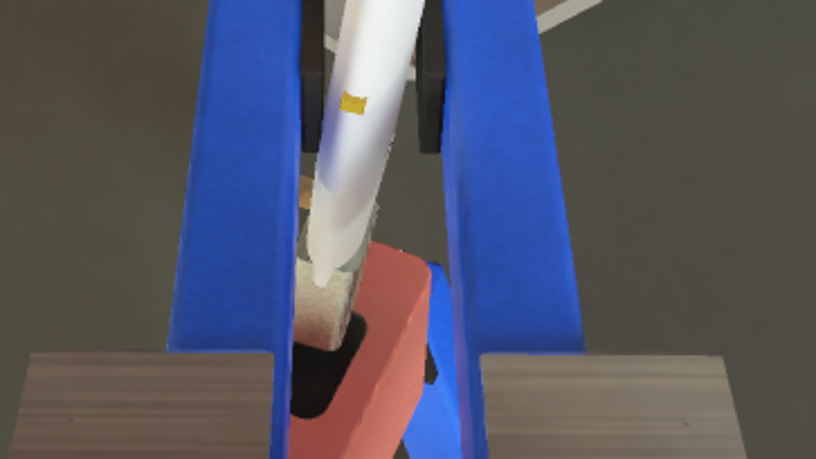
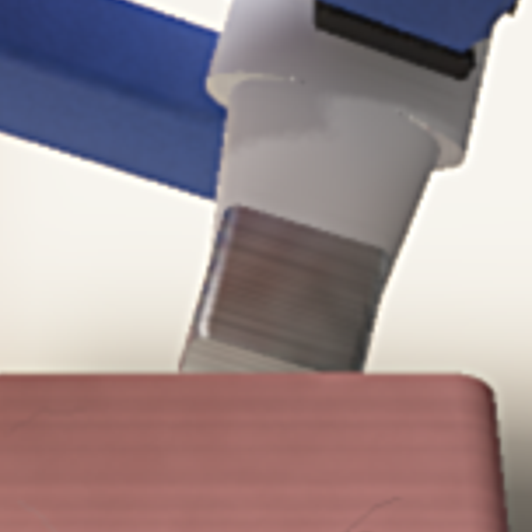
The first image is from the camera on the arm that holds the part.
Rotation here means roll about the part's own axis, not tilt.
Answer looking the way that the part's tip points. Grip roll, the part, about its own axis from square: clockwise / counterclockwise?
Clockwise

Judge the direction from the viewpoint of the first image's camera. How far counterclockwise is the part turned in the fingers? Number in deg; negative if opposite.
-13

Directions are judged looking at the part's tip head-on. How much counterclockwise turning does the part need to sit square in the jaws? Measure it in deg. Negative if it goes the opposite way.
-13
